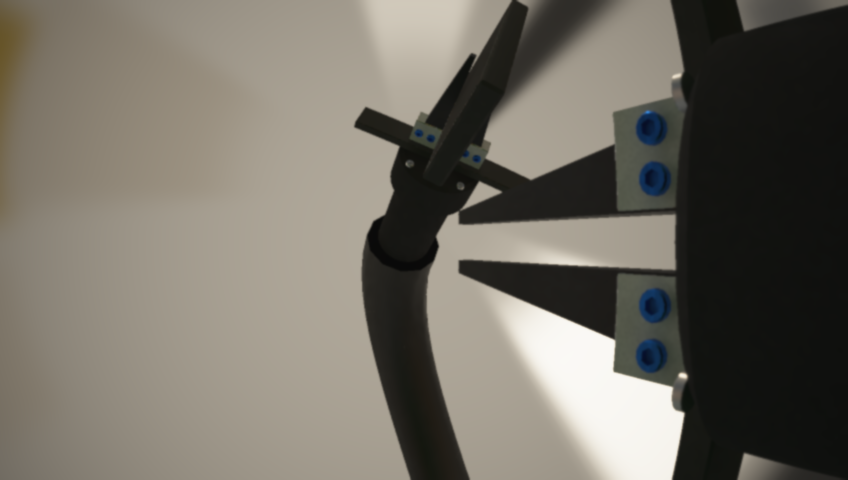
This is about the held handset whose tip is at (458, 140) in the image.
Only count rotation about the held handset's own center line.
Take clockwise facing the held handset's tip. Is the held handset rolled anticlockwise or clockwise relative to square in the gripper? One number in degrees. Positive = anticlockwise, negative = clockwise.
-5
